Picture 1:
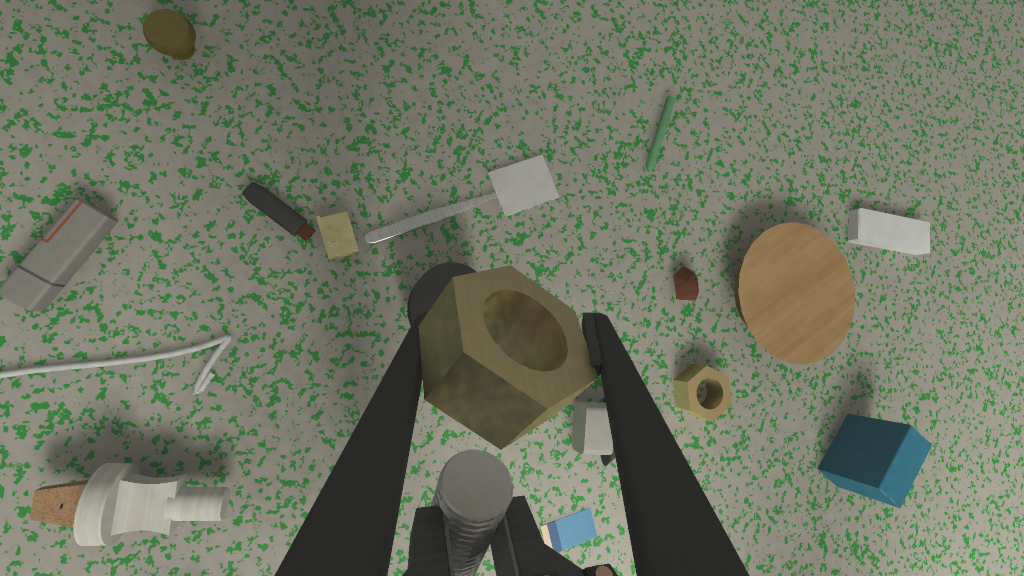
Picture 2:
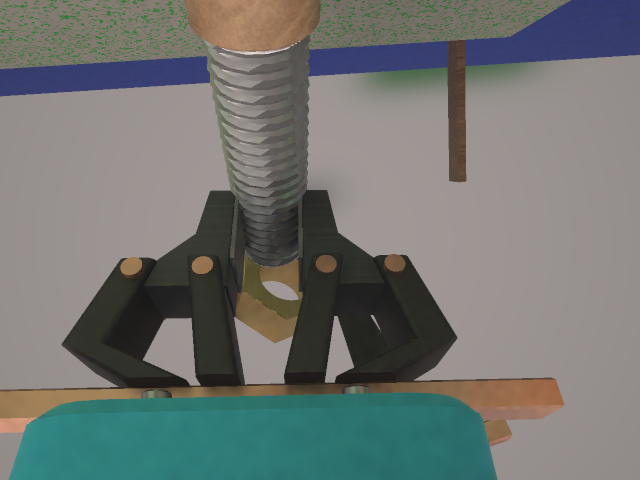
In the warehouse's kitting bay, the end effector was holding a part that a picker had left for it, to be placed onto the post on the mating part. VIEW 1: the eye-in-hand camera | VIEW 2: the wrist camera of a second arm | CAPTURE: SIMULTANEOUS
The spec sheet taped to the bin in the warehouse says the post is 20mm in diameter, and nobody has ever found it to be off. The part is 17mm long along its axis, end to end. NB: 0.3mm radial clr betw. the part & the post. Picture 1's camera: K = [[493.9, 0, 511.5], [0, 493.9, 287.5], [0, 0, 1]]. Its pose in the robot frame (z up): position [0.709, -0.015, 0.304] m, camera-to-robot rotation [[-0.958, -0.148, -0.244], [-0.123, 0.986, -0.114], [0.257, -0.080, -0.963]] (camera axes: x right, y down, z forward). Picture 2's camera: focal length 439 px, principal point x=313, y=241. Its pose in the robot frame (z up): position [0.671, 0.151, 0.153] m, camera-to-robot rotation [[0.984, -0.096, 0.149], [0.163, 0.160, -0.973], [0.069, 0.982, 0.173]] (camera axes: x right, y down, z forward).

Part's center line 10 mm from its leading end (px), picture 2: x=279, y=292
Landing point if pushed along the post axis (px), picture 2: x=283, y=219
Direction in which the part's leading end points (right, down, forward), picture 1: [-0.52, 0.64, 0.57]
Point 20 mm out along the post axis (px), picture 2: x=276, y=277
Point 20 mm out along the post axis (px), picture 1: x=493, y=439
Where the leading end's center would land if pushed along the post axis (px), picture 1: x=461, y=452

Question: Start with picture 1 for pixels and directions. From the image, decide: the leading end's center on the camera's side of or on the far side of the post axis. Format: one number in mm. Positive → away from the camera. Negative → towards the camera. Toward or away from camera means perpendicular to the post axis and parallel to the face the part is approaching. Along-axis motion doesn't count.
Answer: +6.3

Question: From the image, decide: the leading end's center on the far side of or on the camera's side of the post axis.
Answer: Far side
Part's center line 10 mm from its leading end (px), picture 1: x=509, y=347
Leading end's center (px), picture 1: x=486, y=372
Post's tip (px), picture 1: x=477, y=481
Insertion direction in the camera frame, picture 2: [0.02, -0.60, -0.80]
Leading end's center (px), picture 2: x=286, y=277

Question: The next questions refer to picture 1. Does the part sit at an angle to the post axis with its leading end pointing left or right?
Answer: Left

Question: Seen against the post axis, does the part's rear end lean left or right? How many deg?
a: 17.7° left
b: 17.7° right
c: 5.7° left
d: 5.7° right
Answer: b
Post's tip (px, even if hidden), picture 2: x=273, y=241

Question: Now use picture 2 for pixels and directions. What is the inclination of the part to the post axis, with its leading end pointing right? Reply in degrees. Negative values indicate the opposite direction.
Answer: +17.4
